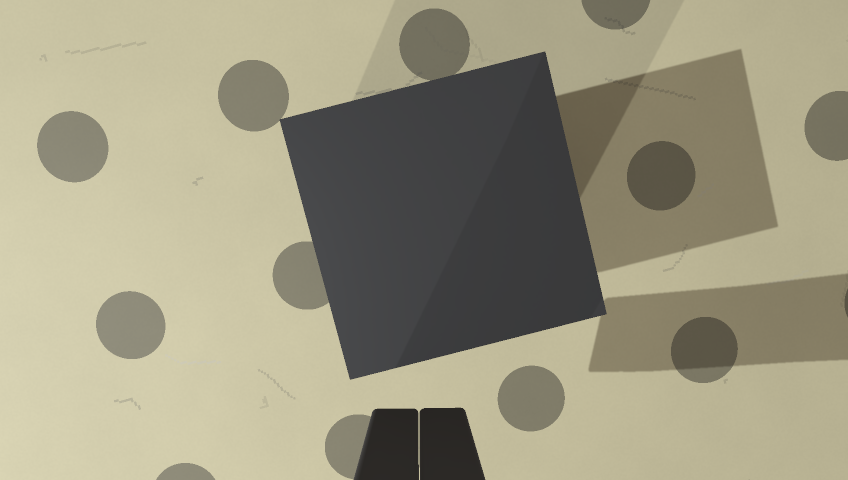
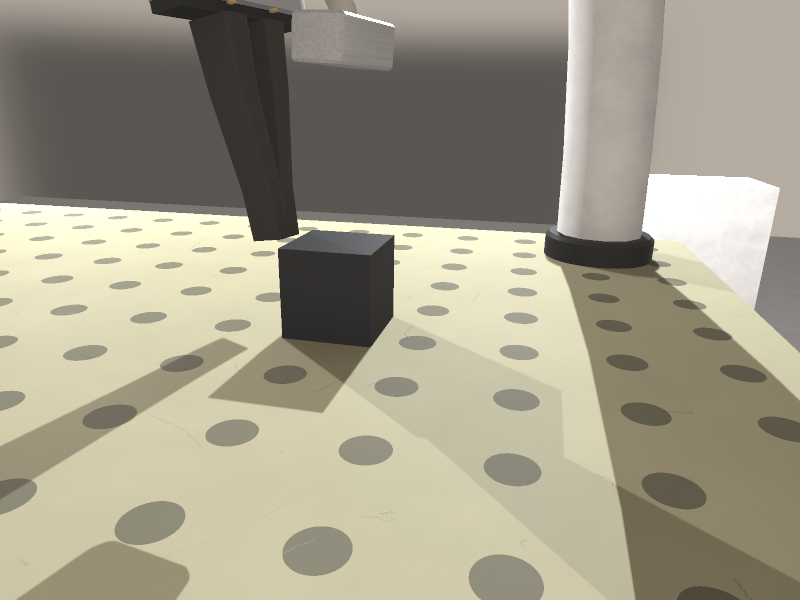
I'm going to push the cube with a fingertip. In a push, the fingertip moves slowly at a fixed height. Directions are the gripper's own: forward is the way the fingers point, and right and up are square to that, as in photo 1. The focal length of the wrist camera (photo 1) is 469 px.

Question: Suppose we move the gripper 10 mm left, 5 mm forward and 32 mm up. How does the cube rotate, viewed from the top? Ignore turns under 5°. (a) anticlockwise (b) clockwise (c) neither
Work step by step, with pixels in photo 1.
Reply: The push goes from [419, 454] to [367, 295].
In photo 1, it goes mostly up.
The center of mass is at [439, 217]. Projected to the push's height, it's at [444, 218].
The push's line passes left of the center of mass.
Pushing up, left of the center of mass, turns it clockwise.
Answer: b

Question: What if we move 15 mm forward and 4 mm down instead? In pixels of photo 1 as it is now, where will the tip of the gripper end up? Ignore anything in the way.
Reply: [418, 425]

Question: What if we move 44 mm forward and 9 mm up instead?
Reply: [418, 328]
